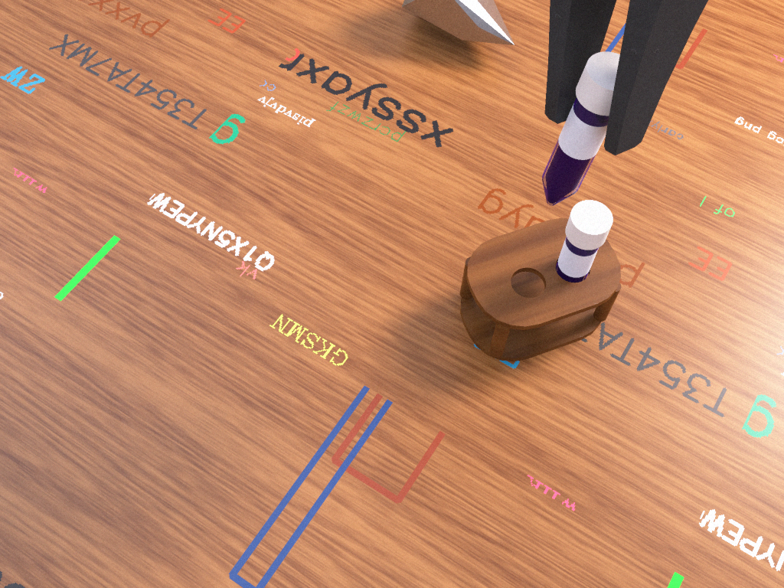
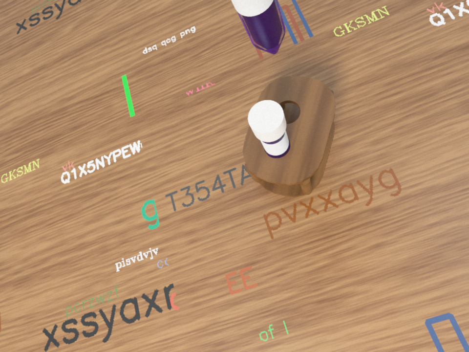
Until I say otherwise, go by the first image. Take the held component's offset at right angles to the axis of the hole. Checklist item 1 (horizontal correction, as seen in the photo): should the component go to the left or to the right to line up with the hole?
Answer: Right
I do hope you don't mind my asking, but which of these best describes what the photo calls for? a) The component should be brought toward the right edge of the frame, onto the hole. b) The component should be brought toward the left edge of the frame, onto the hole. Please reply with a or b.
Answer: a
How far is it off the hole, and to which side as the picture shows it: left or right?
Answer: 1 mm to the left
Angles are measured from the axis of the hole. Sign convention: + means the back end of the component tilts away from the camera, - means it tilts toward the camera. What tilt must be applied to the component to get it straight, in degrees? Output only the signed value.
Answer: -3
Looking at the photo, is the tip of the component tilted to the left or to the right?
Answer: To the left.
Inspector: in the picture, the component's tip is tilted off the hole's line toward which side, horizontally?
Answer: Left
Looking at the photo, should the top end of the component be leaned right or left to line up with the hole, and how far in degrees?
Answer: Left, 5°
